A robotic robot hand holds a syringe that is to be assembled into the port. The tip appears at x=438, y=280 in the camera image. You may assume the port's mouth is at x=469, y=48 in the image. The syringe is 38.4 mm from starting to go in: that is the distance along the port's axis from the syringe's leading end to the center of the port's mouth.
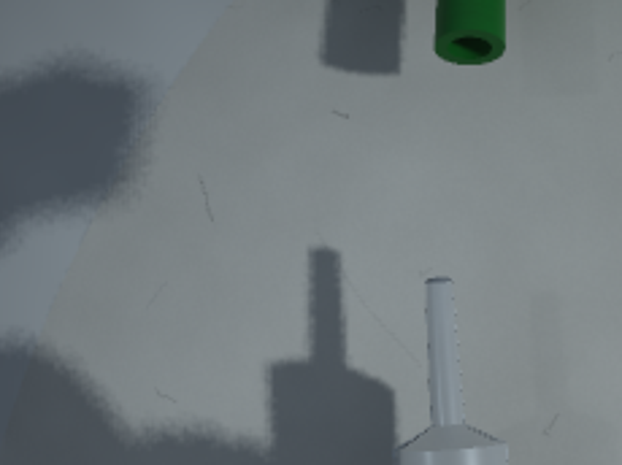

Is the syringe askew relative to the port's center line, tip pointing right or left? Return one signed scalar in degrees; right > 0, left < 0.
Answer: -4
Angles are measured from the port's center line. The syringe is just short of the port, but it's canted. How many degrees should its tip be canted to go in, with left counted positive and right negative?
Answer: -4°
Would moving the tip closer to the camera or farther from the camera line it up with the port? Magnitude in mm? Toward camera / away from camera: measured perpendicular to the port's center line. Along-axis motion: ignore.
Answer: 0 mm
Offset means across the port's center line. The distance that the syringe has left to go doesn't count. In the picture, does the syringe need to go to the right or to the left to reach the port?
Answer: It needs to go to the right.
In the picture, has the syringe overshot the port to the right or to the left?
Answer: It has overshot to the left.
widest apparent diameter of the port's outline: 44 px
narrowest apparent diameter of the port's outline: 22 px
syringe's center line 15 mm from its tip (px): x=445, y=385
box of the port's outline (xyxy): [447, 36, 491, 59]
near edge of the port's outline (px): x=470, y=36
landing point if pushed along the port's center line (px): x=444, y=47
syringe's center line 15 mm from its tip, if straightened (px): x=438, y=385
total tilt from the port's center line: 4°
